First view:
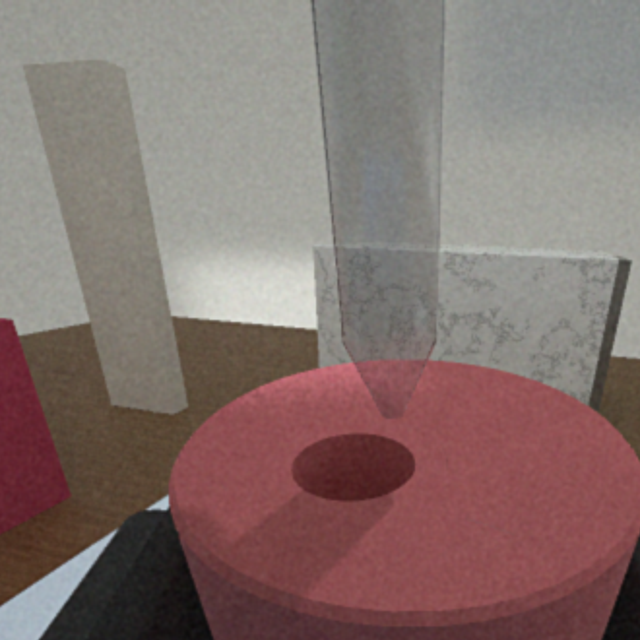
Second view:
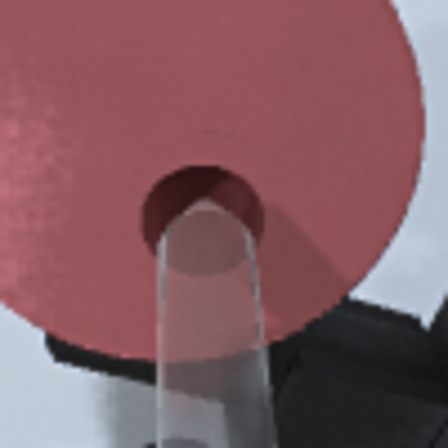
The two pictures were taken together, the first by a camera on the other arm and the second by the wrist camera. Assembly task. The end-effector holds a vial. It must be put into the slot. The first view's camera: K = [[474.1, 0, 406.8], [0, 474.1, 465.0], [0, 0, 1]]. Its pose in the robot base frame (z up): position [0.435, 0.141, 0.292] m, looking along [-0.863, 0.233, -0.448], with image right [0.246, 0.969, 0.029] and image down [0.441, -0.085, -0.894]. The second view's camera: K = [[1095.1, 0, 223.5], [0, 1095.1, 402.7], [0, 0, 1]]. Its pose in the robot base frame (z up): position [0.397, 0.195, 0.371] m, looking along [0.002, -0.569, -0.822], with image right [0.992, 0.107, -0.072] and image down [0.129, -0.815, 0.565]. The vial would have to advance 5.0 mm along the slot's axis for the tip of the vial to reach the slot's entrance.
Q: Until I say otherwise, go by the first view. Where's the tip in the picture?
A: (392, 414)

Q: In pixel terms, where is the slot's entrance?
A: (354, 463)

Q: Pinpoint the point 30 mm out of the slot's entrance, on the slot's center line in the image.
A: (329, 85)

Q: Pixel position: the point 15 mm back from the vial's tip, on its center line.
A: (386, 247)

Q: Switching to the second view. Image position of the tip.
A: (204, 209)

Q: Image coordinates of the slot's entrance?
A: (202, 222)

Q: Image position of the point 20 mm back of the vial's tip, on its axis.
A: (210, 333)

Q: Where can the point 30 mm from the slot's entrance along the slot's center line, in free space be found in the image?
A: (207, 408)

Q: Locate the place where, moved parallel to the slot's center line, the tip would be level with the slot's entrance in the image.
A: (203, 184)

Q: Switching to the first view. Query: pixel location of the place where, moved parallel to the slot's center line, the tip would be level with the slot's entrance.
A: (393, 457)

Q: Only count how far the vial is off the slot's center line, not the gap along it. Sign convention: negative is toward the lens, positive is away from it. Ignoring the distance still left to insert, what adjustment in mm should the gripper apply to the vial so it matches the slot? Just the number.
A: -0.9

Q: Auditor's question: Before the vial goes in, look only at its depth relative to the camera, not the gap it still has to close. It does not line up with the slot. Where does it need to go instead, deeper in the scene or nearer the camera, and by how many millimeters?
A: Nearer the camera, 0.9 mm

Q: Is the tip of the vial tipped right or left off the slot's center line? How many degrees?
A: 1 degree right

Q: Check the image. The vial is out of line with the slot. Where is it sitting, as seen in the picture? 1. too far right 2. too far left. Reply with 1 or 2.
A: 1
